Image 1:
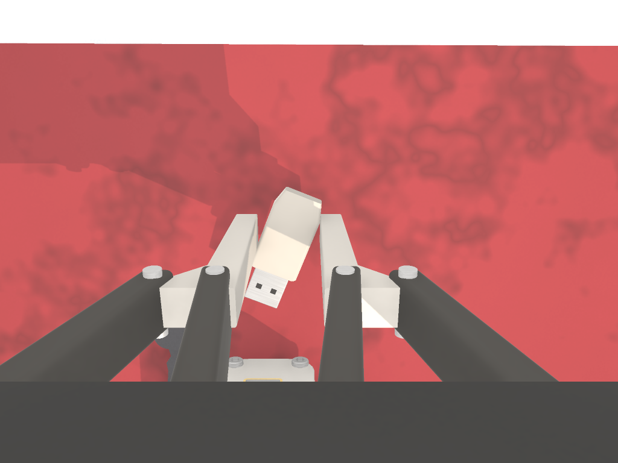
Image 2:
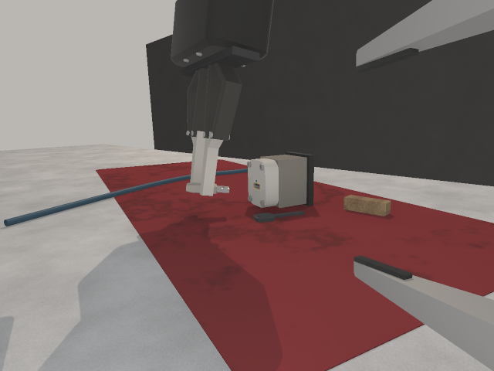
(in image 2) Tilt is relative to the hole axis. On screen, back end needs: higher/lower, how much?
Lower, 11°
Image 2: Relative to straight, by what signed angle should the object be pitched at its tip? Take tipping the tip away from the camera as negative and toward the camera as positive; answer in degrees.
-20°
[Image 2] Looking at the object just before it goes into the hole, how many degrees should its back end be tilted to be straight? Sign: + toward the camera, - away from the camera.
+20°
